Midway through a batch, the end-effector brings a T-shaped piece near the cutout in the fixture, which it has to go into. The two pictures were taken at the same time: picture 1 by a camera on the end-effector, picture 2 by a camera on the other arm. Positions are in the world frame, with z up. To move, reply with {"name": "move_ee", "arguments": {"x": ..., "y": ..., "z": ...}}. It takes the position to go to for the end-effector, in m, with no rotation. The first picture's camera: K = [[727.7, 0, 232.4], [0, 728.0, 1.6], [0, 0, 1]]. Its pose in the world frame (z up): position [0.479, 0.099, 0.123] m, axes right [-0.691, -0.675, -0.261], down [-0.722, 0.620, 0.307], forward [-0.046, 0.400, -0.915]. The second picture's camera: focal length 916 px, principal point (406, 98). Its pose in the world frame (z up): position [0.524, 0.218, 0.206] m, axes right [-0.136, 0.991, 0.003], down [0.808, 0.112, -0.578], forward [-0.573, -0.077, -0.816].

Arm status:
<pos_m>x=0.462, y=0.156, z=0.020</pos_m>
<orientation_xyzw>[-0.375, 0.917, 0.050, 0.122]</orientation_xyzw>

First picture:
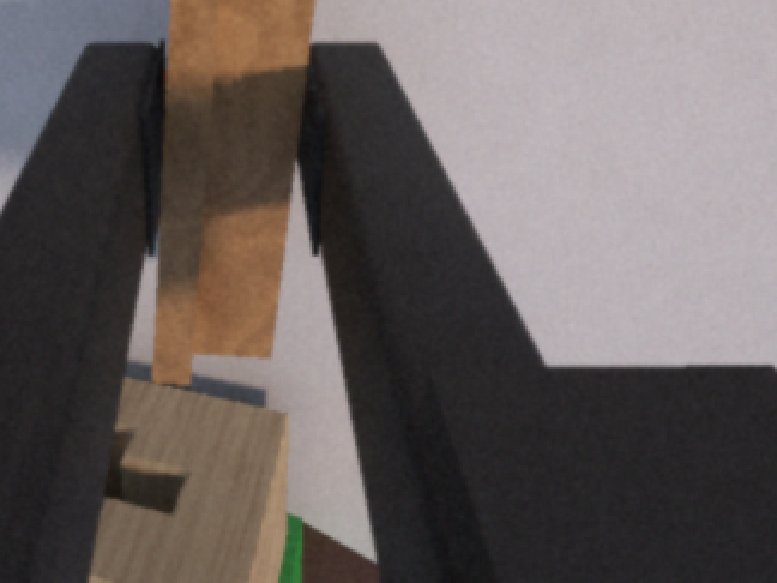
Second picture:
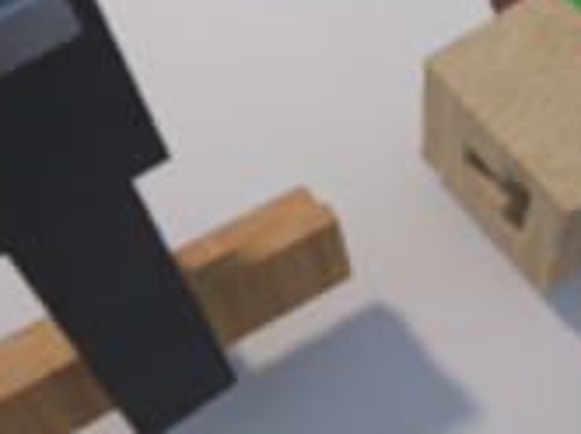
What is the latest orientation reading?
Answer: [-0.375, 0.917, 0.050, 0.122]
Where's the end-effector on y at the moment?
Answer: 0.156
